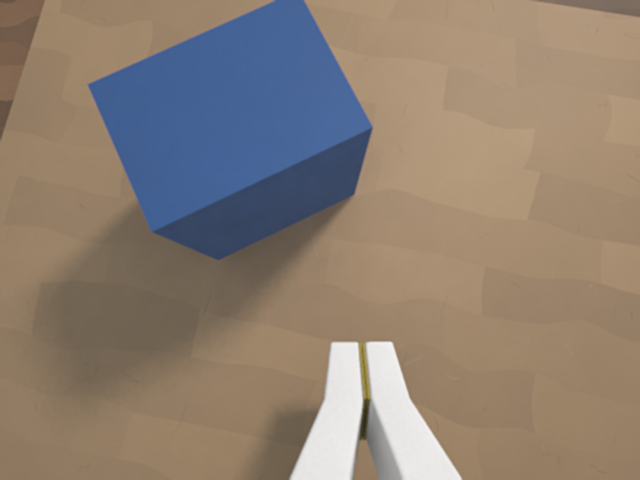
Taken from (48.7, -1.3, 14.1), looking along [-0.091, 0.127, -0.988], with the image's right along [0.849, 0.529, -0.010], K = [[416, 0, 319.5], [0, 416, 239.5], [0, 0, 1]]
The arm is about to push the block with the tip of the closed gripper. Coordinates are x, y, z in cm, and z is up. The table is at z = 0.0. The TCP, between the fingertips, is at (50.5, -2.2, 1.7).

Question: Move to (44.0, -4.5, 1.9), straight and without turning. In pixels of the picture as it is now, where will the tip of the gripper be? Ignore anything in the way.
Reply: (127, 312)

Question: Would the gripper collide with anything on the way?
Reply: No

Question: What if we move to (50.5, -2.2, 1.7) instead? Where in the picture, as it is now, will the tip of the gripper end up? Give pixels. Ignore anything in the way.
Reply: (359, 365)
